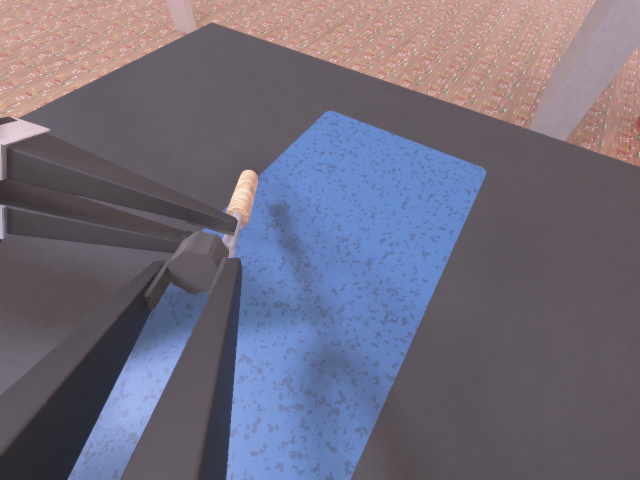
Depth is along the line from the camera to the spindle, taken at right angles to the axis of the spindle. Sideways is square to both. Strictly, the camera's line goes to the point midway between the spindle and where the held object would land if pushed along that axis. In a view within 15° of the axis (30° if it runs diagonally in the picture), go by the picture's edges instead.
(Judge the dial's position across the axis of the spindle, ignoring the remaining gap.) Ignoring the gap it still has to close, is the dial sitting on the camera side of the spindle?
Yes
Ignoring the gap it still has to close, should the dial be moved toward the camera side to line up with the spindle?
No
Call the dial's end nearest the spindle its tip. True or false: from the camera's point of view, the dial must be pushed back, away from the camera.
True
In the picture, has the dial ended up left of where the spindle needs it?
Yes
